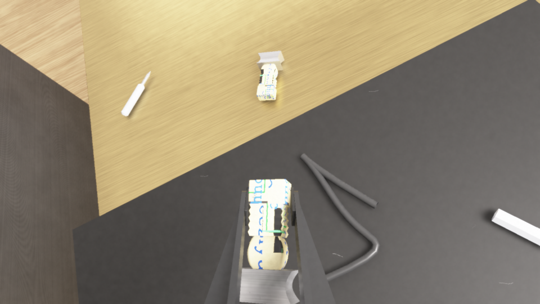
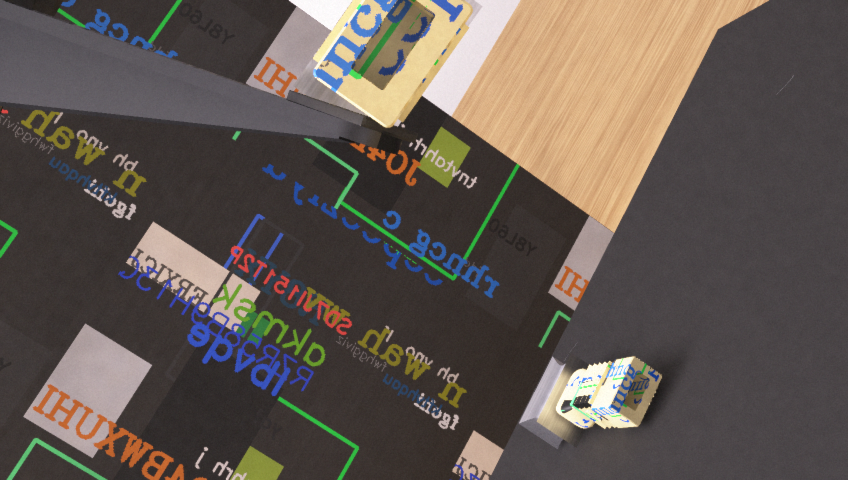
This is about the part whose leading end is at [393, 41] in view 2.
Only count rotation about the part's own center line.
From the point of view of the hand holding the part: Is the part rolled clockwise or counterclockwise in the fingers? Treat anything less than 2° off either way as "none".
counterclockwise
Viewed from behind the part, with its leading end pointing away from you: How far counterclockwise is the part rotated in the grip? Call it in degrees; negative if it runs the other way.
17
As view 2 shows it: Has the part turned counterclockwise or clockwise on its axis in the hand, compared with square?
clockwise
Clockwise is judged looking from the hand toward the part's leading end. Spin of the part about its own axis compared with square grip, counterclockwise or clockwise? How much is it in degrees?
counterclockwise, 17°
